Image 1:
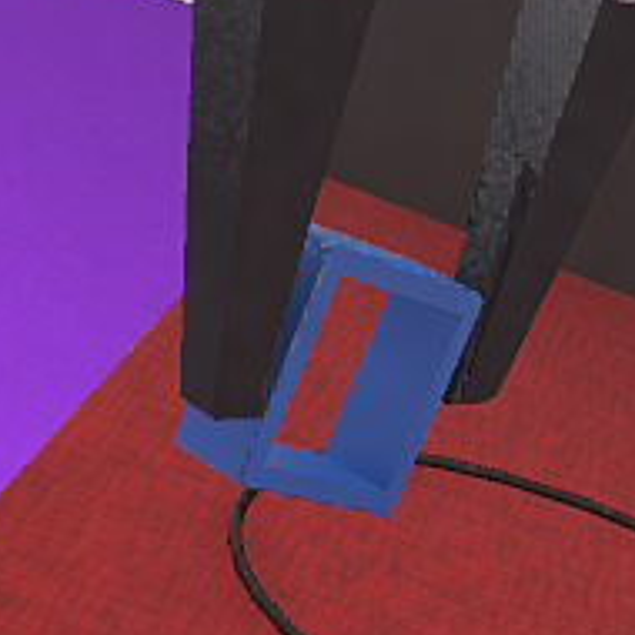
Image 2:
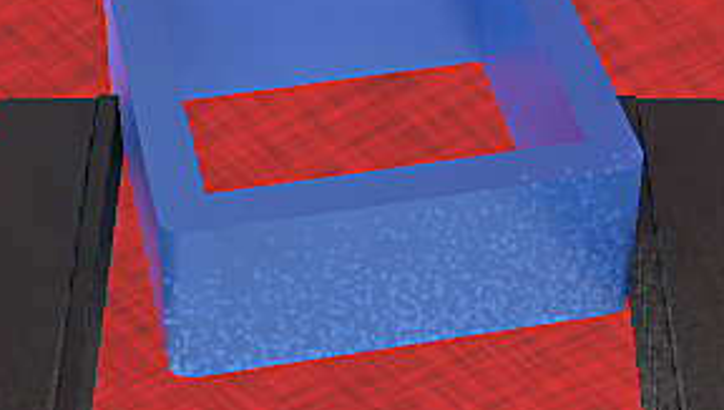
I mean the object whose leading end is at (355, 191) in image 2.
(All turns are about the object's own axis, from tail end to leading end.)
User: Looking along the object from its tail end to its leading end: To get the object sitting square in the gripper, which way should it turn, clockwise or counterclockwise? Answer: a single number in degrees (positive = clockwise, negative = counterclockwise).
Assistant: +12.5

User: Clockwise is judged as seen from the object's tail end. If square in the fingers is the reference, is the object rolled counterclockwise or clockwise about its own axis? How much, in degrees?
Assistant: counterclockwise, 12.5 degrees
